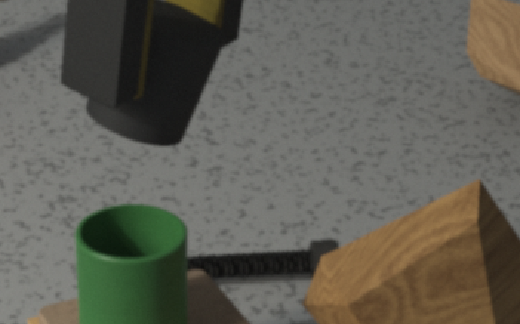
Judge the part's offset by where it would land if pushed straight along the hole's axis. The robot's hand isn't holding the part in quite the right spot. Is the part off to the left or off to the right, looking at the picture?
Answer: It's off to the right.
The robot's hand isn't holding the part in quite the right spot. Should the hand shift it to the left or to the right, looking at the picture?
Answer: It should shift it to the left.
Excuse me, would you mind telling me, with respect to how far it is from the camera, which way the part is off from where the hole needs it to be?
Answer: Too near the camera
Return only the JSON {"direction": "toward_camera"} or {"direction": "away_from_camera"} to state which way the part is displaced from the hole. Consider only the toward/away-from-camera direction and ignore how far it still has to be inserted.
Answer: {"direction": "toward_camera"}
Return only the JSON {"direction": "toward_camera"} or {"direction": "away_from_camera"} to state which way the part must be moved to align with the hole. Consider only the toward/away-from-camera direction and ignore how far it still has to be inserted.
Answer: {"direction": "away_from_camera"}
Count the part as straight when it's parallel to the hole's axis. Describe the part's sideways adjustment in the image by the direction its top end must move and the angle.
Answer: Left, 19°
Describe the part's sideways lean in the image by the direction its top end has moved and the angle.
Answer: Right, 19°
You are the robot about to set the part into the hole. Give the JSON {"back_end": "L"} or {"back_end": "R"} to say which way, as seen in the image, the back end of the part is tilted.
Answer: {"back_end": "R"}
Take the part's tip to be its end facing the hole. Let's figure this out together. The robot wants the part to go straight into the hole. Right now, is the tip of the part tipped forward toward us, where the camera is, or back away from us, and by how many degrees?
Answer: Forward toward us, 6 degrees.
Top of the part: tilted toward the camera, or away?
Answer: Away
